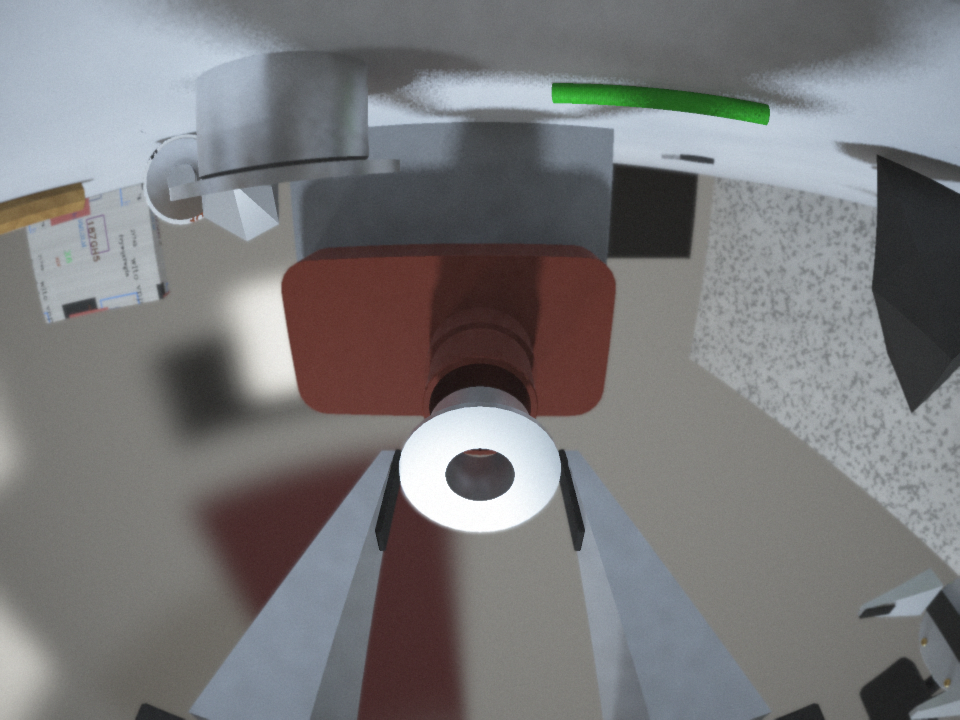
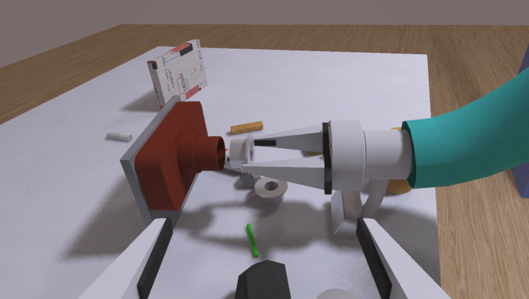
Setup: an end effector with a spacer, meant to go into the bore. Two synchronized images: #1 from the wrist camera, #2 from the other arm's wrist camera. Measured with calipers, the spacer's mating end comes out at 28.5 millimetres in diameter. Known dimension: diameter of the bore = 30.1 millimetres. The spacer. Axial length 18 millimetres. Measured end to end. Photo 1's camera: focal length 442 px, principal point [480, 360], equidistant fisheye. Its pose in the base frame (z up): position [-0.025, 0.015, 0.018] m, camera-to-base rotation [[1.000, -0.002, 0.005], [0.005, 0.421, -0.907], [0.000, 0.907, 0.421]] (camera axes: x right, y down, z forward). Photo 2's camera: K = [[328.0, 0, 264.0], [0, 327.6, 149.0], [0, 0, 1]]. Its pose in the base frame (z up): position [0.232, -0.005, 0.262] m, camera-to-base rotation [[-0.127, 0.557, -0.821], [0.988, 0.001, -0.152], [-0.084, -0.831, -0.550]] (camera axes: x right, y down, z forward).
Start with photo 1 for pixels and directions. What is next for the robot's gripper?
It's lined up and straight, so slide it straight in.
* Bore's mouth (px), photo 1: [480, 409]
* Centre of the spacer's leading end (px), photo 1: [479, 432]
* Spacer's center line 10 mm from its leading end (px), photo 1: [479, 455]
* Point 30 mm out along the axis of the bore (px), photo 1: [479, 475]
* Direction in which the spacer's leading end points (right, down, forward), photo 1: [0.00, -0.42, 0.91]
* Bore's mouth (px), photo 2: [221, 153]
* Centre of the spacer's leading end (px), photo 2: [232, 153]
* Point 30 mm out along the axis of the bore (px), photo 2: [251, 153]
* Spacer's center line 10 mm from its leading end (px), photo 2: [242, 153]
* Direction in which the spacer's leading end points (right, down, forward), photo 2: [-0.99, 0.00, 0.15]
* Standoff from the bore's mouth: 11.9 mm
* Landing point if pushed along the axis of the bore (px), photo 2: [221, 153]
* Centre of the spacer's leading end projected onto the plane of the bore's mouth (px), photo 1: [480, 409]
